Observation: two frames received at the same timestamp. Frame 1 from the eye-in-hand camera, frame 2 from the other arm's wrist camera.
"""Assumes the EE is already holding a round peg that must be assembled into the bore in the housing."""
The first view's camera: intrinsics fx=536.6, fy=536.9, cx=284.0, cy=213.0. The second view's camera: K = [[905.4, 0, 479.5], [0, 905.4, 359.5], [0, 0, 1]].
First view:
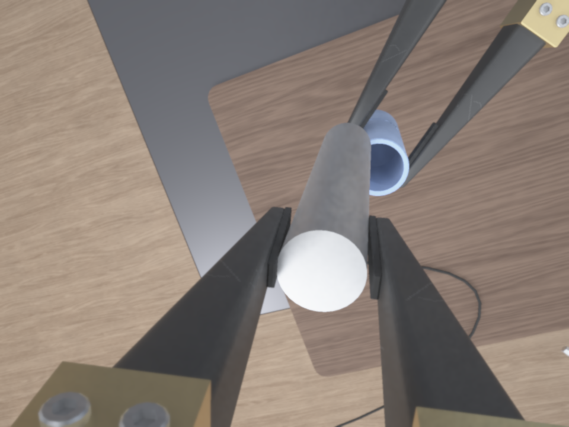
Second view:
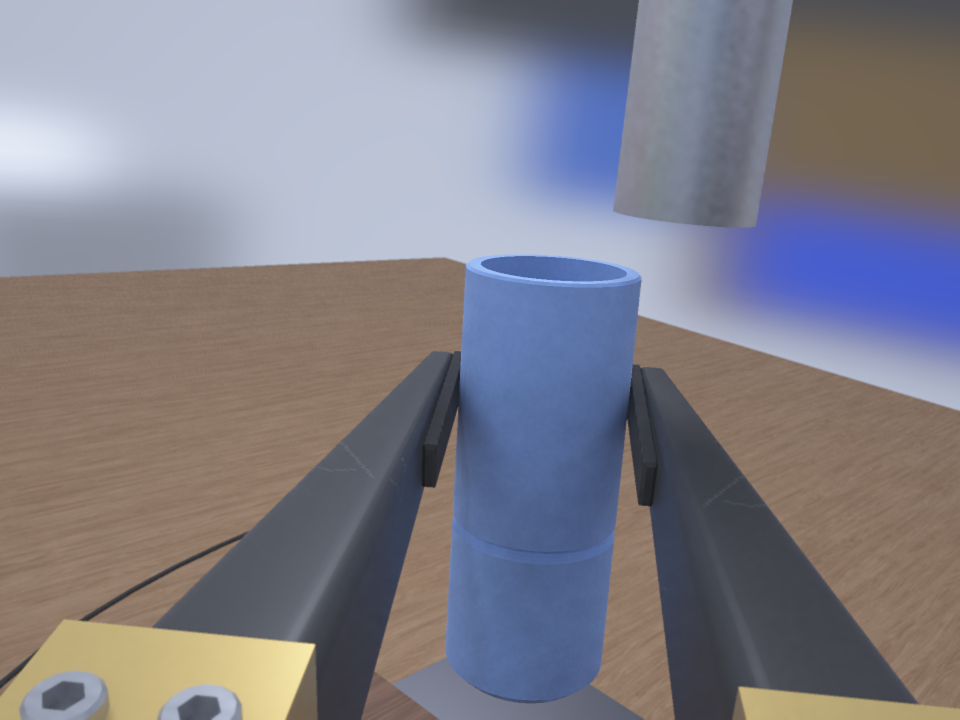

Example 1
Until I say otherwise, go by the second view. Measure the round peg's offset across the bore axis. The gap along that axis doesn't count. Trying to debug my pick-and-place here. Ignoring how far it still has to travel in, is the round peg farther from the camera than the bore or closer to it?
Closer
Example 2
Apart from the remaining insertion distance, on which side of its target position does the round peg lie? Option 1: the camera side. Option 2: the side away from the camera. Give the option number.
1
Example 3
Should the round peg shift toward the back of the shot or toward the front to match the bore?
Toward the back
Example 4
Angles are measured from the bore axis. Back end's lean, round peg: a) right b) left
a
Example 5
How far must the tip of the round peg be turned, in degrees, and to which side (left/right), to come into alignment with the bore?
2 degrees, right
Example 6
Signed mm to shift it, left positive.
16.7 mm
